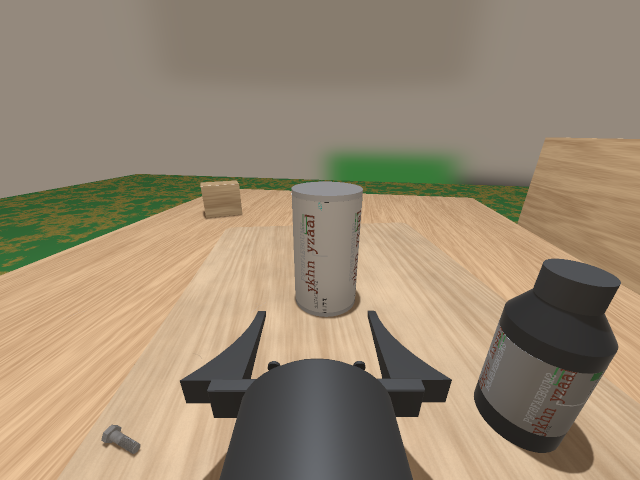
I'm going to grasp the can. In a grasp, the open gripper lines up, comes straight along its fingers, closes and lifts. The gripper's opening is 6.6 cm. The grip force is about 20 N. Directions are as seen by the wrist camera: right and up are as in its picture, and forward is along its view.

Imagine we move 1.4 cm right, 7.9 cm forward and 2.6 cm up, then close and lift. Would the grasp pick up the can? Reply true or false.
false

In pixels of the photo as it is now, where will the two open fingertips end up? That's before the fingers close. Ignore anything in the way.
(298, 261) and (366, 261)

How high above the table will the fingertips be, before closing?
5.5 cm

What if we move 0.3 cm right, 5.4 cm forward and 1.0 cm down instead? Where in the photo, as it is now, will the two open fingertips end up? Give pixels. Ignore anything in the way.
(282, 307) and (359, 307)

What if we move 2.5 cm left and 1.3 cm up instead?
(227, 292) and (329, 292)

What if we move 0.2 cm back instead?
(265, 313) and (368, 313)

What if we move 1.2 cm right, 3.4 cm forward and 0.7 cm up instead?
(290, 291) and (375, 291)
